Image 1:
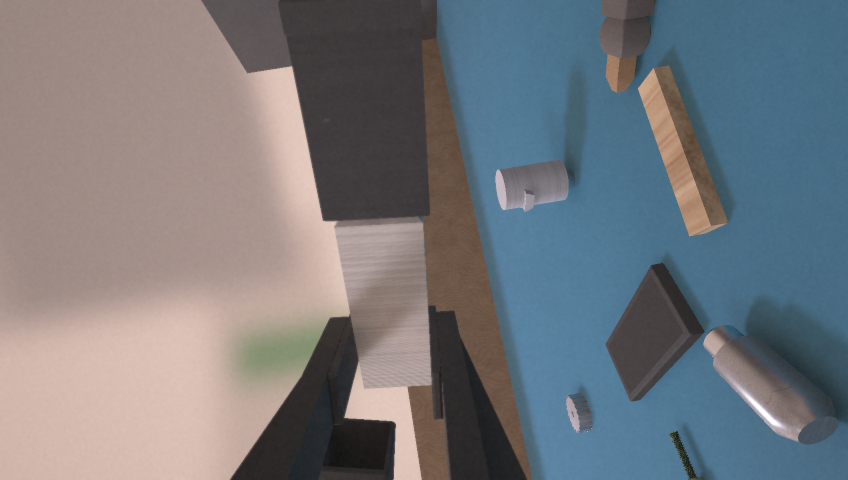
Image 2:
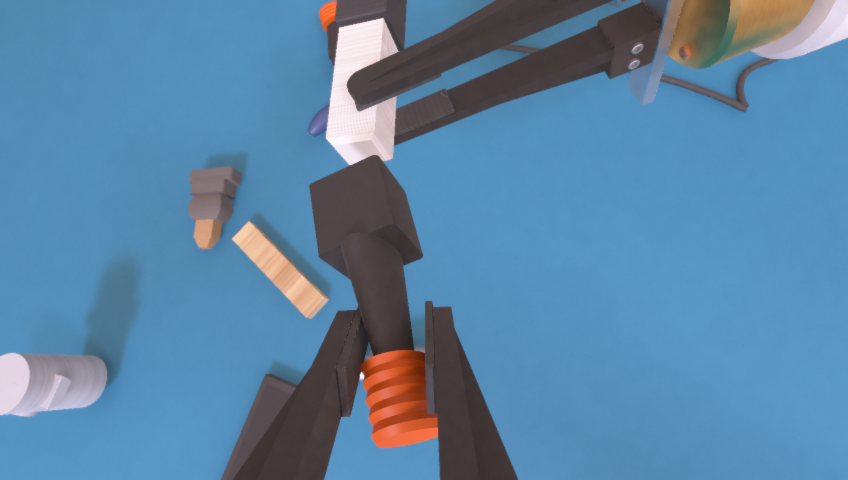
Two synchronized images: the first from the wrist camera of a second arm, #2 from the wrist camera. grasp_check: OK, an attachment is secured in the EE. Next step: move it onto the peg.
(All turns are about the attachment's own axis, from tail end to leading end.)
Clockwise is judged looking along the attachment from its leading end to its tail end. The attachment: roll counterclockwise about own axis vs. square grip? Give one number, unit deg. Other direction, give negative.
-18.7
